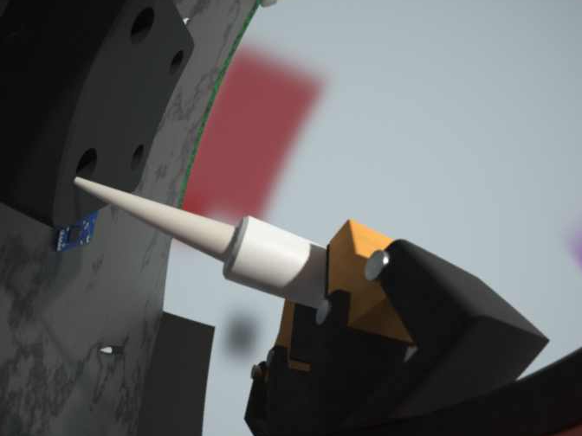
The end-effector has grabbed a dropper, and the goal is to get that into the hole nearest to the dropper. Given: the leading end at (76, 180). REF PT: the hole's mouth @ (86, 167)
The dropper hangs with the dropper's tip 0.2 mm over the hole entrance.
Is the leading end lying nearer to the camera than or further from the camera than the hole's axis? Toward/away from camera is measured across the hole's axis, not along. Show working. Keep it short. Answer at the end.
Leading end at (76, 180), hole at (86, 167)
Gap along the axis ≈ 0.2 mm
Pushed straight in, it lands at (75, 180)
Its miss has a component of 6.0 px nearer to the camera
Scale that way ≈ 1.84 px/mm
Offset = 6.0 / 1.84 = 3.3 mm
Final answer: Nearer
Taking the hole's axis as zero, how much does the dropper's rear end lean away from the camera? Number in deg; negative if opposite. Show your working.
If it were straight, the dropper would be seen about 60° from end-on
It's seen about 61° from end-on
Its rear end leans 61 - 60 = 1° further from the camera, so its leading end points nearer to the camera
Final answer: +1
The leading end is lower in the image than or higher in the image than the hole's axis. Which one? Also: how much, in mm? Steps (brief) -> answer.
Leading end at (76, 180), hole at (86, 167)
Gap along the axis ≈ 0.2 mm
Pushed straight in, it lands at (75, 180)
Its miss has a component of 15.9 px toward the bottom of the picture
Scale that way ≈ 4.3 px/mm
Offset = 15.9 / 4.3 = 3.7 mm
Final answer: Lower, 3.7 mm
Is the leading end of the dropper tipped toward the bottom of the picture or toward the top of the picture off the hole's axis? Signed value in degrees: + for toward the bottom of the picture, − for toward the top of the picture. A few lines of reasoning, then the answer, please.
Leading end at (76, 180)
50 mm back along its center line: (261, 256)
If it were straight, that would be at (265, 249)
The difference has a component of 8.2 px toward the bottom of the picture
At about 4.27 px/mm, that's 8.2 / 4.27 = 1.9 mm
Its rear end leans asin(1.9 / 50) = 2° that way, so its leading end points toward the top of the picture
Final answer: -2
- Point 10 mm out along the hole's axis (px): (117, 179)
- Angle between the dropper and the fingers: 93°
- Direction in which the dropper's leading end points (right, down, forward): [-0.83, -0.35, -0.44]
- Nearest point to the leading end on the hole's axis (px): (87, 167)
